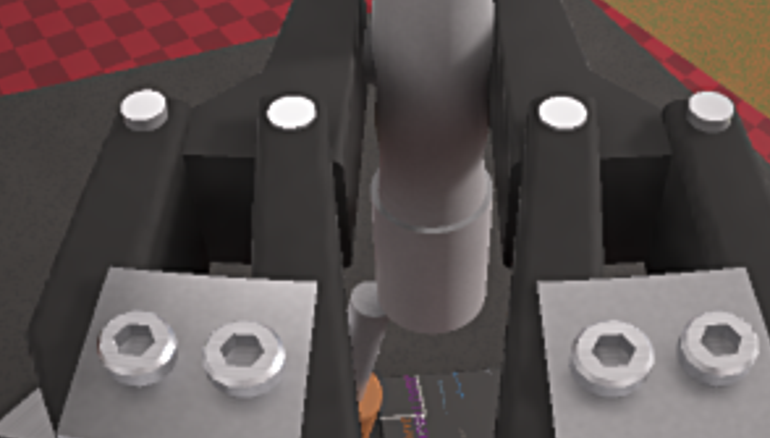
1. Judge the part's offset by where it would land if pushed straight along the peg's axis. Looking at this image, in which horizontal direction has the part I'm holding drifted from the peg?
To the right.
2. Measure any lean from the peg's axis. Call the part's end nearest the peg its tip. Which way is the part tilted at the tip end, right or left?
Right
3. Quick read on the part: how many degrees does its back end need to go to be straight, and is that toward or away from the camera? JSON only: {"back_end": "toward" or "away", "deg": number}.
{"back_end": "toward", "deg": 2}
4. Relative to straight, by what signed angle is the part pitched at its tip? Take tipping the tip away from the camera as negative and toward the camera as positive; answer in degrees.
+2°
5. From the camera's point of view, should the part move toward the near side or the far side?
Toward the near side.
